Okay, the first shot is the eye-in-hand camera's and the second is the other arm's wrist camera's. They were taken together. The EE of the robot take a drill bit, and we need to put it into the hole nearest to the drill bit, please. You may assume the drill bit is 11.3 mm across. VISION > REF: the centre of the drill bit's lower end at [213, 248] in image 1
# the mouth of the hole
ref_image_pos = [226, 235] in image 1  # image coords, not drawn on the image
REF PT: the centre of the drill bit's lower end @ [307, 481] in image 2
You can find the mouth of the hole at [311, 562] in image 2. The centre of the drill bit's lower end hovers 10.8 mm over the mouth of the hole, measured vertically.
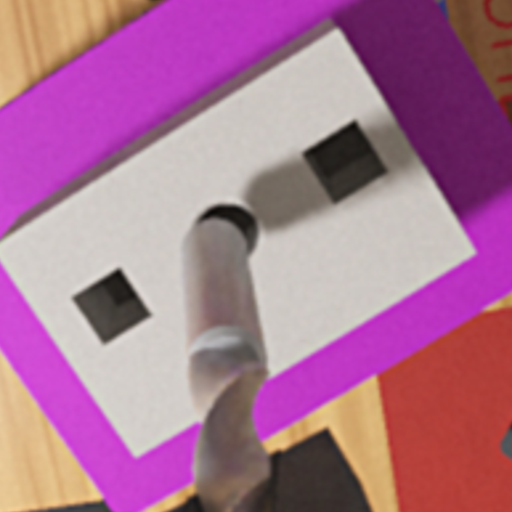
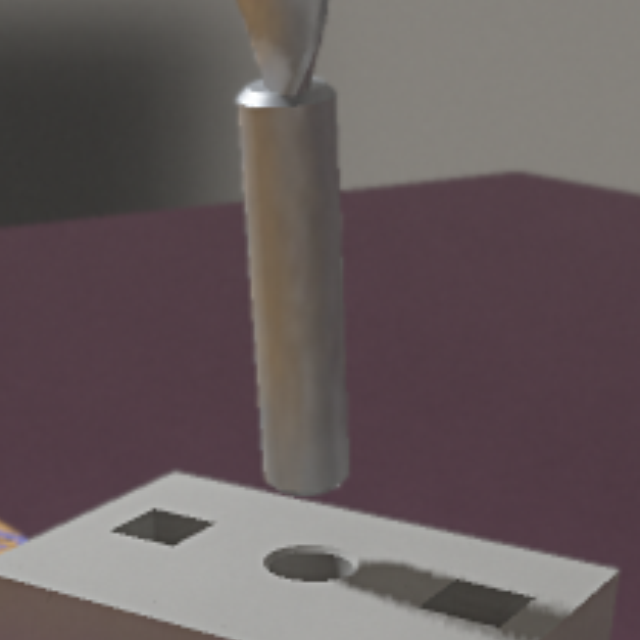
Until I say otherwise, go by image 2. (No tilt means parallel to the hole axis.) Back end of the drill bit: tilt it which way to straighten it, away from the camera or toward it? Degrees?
Away from the camera, 6.5°

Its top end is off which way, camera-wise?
Toward the camera.

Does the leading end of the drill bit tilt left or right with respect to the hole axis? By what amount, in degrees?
3.9° right

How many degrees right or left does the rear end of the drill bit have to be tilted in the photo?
3.9° right.

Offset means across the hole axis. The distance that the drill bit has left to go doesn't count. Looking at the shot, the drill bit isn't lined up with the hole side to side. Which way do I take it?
Right

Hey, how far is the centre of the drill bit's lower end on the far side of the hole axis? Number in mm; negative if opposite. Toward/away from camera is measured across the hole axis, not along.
1.9

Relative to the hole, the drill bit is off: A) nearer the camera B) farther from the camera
B
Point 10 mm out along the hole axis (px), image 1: [225, 248]
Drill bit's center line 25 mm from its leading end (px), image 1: [220, 303]
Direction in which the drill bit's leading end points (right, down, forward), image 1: [-0.05, -0.30, 0.95]
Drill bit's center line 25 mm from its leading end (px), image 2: [297, 293]
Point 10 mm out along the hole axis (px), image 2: [313, 491]
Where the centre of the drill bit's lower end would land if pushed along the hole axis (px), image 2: [305, 557]
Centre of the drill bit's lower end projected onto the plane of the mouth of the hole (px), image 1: [215, 234]
